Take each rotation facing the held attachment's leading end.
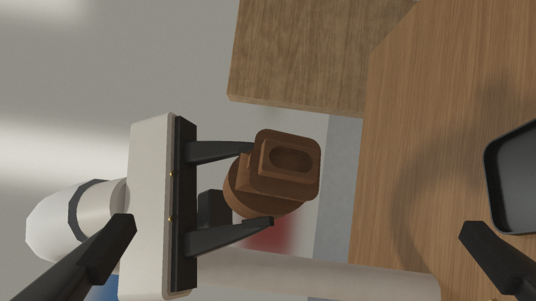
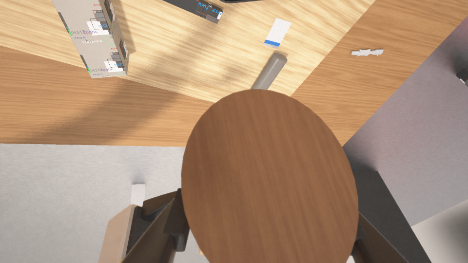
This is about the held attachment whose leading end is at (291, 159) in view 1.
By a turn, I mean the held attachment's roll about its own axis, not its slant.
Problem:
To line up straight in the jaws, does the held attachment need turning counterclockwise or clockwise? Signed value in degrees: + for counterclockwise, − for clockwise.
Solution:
12
